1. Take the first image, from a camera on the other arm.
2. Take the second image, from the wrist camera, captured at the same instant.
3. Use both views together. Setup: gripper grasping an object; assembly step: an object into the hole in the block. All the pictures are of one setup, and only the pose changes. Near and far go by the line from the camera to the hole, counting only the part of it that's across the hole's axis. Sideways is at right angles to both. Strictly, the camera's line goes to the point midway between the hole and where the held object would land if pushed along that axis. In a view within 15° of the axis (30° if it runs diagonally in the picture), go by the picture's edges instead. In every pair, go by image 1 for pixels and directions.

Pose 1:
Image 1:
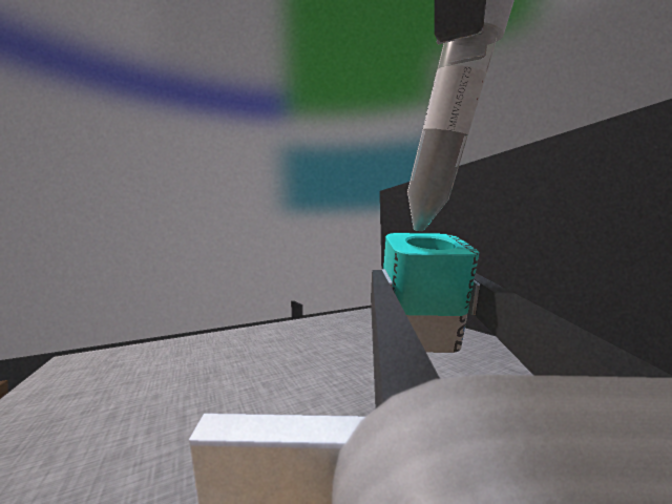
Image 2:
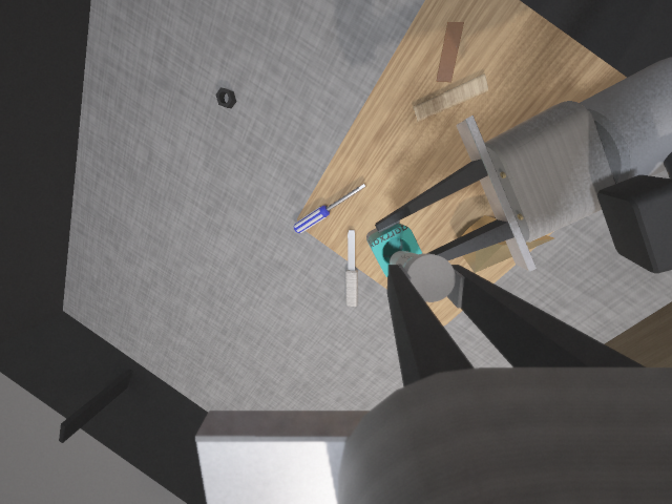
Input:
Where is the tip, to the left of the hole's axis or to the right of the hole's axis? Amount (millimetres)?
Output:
6 mm left
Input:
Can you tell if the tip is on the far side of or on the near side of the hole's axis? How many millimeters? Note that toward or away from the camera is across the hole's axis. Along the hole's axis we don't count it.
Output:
0 mm
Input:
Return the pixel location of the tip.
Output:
(418, 230)
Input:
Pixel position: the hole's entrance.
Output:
(430, 242)
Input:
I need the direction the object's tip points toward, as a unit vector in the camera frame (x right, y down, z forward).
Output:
[-0.15, 0.92, 0.35]
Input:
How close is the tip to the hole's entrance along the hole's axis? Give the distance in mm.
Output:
5 mm

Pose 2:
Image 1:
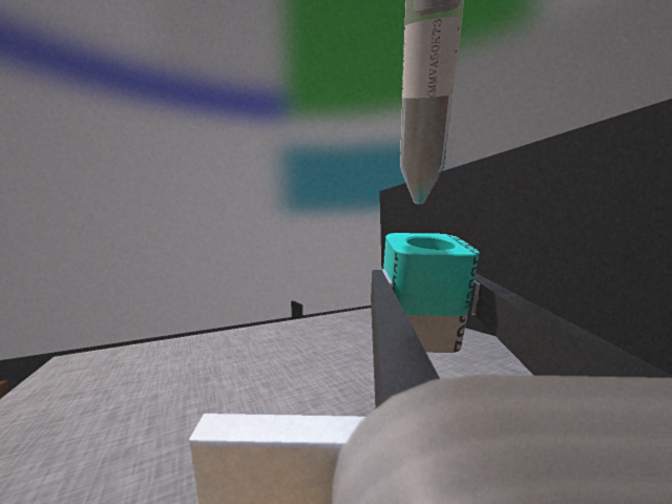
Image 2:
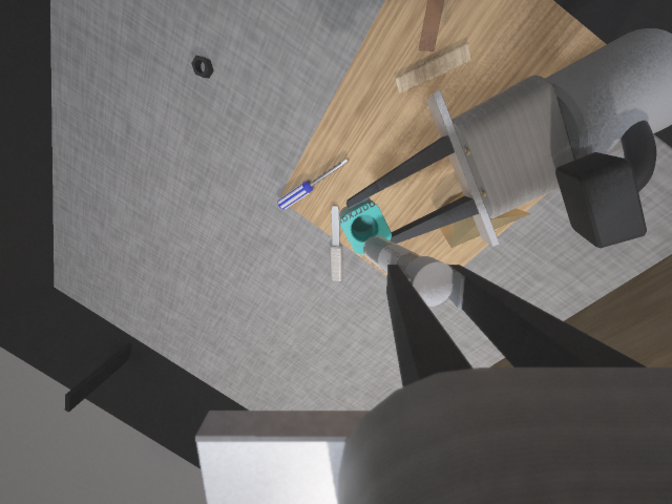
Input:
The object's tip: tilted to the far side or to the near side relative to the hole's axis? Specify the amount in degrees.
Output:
15° to the far side
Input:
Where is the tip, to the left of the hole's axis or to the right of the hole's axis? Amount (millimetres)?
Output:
7 mm left
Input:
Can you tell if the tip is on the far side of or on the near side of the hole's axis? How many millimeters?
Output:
1 mm to the far side
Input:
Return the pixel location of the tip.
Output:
(419, 202)
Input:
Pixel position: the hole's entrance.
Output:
(430, 242)
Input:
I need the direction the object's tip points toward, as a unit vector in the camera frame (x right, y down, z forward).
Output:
[0.09, 0.85, 0.53]
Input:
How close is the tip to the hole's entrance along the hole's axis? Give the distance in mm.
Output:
18 mm

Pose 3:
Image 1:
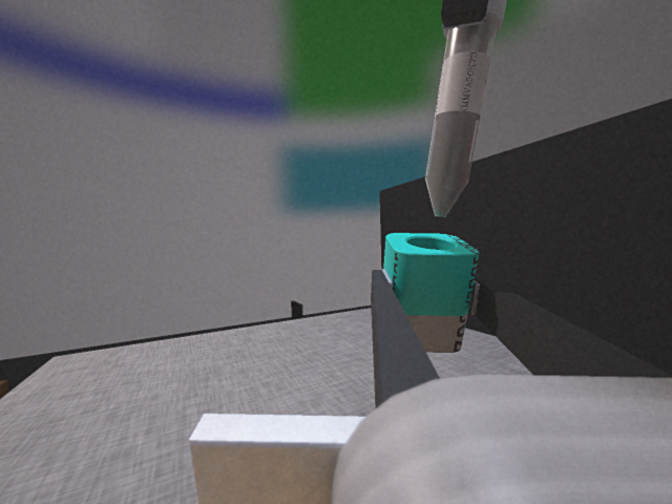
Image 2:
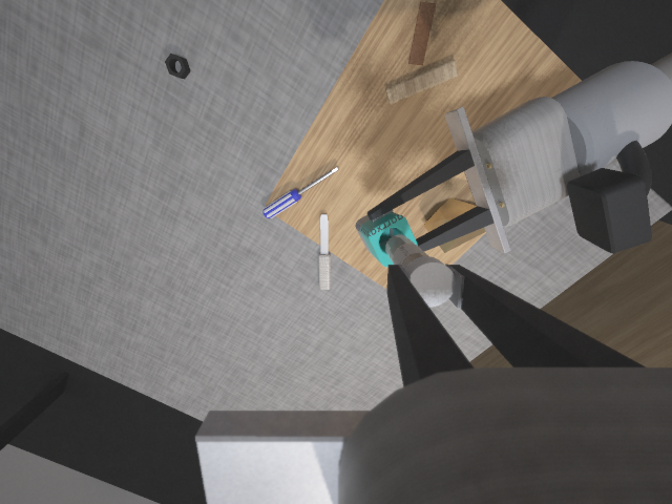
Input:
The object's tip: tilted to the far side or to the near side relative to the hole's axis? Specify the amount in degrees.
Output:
9° to the near side
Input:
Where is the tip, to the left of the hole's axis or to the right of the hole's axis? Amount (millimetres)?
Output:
3 mm right
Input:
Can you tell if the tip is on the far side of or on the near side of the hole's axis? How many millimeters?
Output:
3 mm to the far side
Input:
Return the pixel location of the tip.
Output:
(440, 216)
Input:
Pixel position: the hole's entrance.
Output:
(430, 242)
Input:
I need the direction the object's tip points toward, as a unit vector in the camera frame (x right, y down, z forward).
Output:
[-0.10, 0.98, 0.18]
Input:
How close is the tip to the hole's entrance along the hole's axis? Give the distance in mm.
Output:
12 mm

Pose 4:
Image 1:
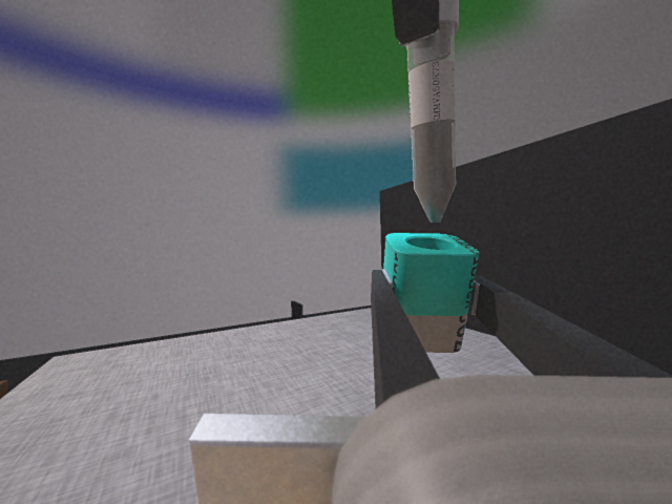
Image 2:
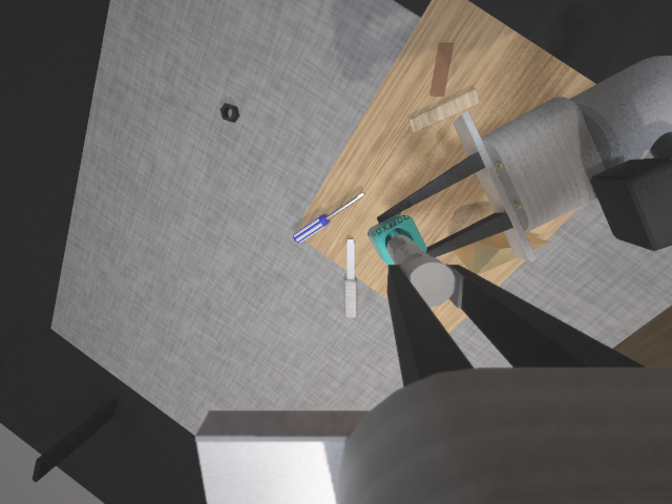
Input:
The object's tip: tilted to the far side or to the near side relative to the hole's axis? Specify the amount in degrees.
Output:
2° to the near side
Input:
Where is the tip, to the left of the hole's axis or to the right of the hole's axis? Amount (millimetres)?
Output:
1 mm right
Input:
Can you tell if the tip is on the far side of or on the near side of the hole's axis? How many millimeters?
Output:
5 mm to the far side
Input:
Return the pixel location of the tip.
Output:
(435, 221)
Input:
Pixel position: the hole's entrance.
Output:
(430, 242)
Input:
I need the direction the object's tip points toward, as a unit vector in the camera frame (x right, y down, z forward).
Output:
[0.11, 0.97, 0.23]
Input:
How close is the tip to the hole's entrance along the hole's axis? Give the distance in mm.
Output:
9 mm

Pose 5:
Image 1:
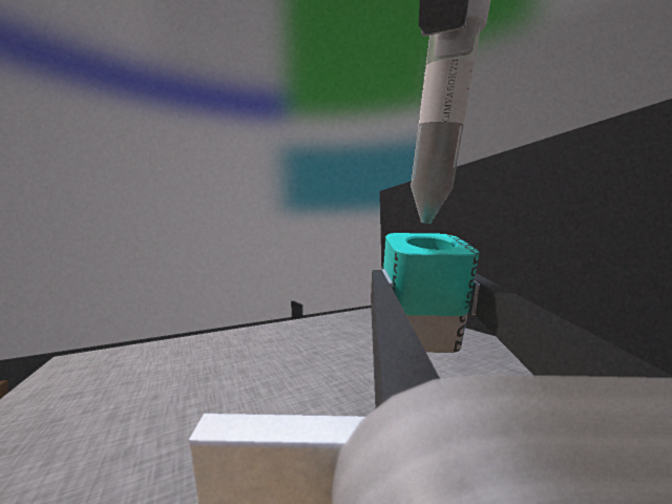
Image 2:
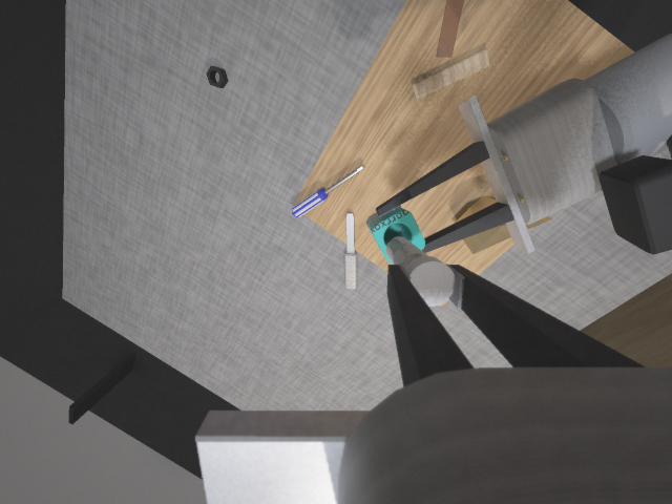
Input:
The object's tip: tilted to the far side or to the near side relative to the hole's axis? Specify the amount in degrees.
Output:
0°
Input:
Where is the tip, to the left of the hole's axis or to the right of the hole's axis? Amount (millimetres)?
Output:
3 mm left
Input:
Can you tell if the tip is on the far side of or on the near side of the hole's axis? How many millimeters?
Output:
5 mm to the far side
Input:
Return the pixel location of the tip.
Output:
(426, 222)
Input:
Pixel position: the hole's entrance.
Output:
(430, 242)
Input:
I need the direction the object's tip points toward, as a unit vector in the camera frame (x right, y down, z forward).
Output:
[-0.04, 0.95, 0.32]
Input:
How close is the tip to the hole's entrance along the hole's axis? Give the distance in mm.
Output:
8 mm
